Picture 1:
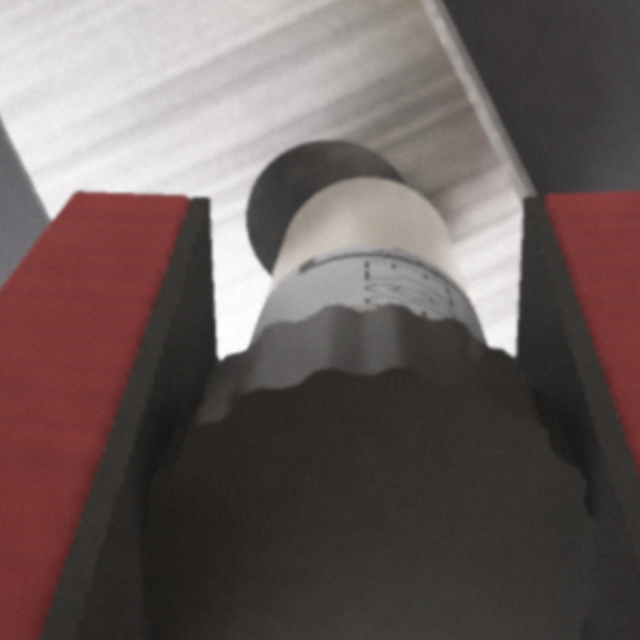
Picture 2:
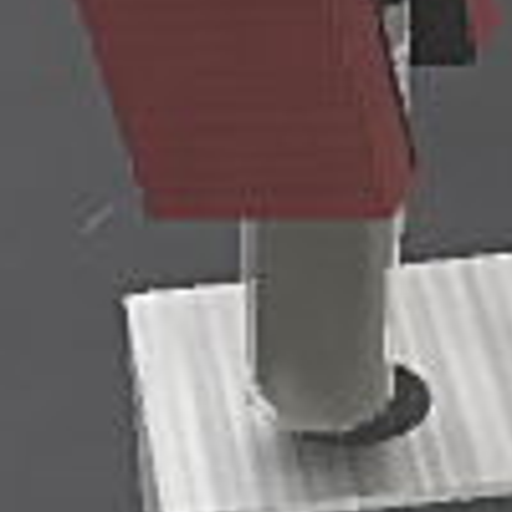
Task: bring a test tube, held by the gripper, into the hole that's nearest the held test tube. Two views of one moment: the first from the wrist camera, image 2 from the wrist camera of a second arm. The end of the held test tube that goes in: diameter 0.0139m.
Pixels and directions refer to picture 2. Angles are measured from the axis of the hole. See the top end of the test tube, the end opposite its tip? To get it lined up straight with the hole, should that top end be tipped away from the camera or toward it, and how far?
Away from the camera, 4 degrees.

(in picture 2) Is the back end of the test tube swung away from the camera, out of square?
No

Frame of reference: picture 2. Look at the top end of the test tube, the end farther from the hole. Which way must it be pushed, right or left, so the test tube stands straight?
Left

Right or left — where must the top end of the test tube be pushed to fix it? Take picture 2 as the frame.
It must be pushed to the left.

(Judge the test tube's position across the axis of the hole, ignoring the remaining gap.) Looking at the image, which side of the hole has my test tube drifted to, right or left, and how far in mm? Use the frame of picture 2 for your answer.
Left, 3 mm

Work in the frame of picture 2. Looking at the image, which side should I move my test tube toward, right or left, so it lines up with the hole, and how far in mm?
Right, 3 mm

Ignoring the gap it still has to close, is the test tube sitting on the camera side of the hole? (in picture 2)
Yes
